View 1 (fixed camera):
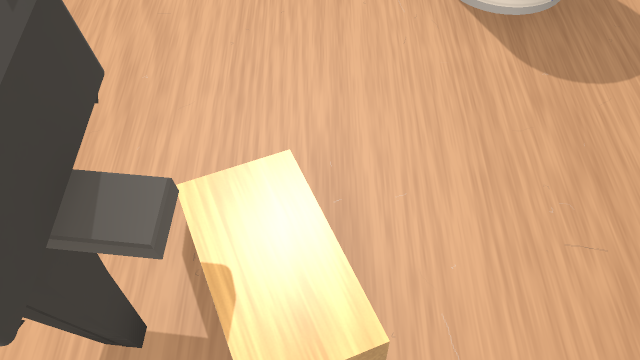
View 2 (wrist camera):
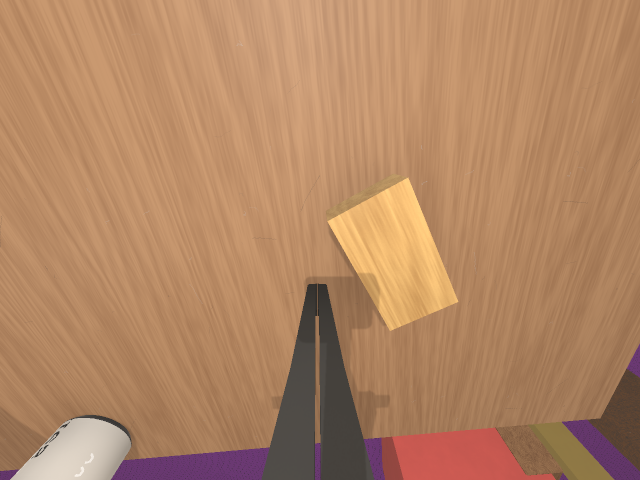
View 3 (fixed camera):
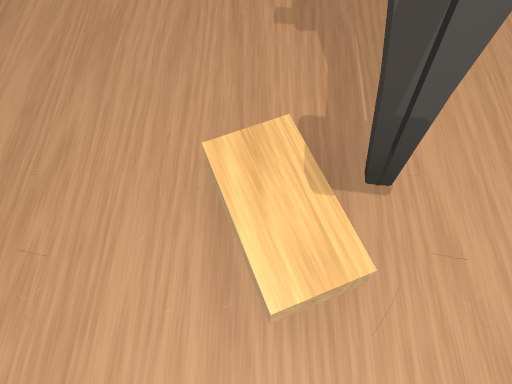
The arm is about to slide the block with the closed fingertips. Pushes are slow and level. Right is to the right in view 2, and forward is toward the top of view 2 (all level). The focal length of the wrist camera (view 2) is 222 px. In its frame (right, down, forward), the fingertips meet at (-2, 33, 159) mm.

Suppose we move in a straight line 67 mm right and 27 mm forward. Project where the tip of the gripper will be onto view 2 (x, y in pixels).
(417, 251)

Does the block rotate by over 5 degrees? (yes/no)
yes

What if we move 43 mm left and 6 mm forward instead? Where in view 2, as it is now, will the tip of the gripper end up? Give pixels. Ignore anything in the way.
(256, 279)

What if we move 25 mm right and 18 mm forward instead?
(354, 263)
